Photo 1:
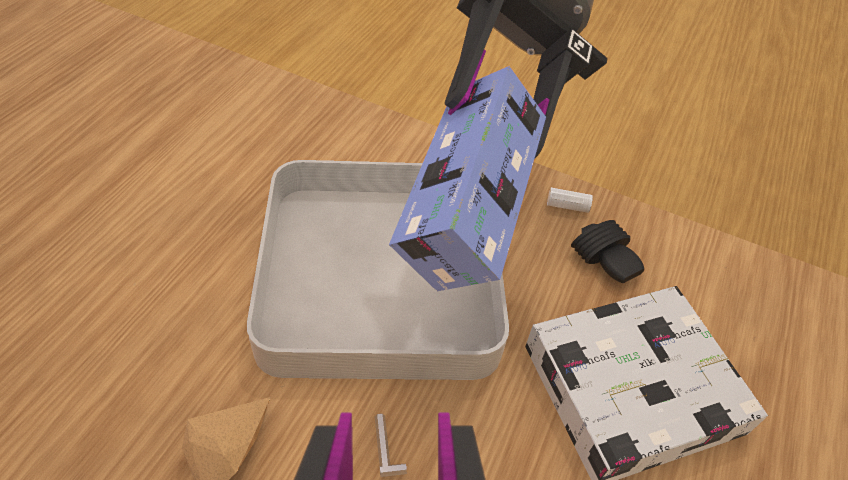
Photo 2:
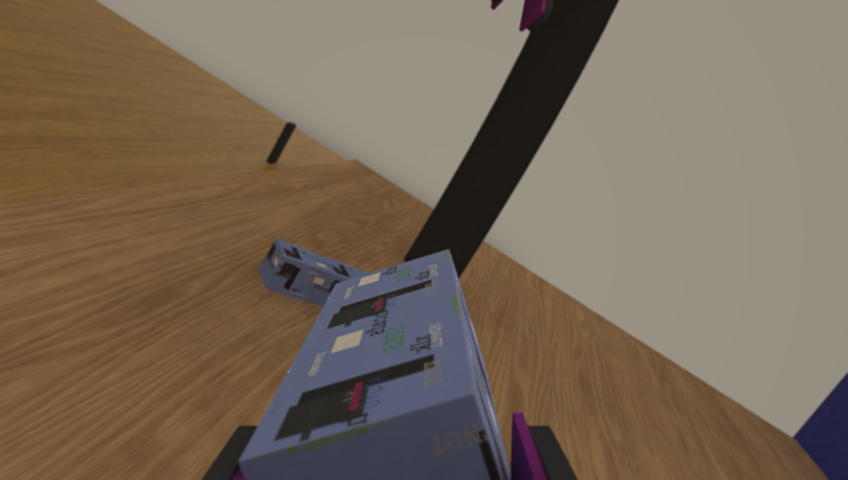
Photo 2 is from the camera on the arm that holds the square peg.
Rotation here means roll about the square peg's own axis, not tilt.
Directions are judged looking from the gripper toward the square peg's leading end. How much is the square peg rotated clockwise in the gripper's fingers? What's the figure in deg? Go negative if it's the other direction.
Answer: -17
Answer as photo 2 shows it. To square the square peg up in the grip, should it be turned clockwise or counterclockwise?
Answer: Clockwise
